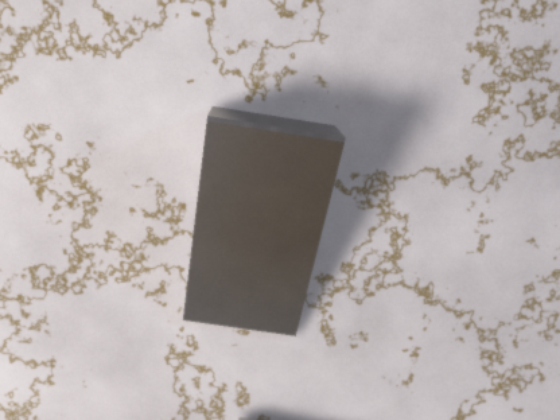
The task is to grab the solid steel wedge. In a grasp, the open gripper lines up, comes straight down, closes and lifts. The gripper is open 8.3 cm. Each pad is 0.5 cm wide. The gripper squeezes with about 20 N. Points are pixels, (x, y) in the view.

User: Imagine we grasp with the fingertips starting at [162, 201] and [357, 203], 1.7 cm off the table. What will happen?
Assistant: It's held firmly, and lifts cleanly.
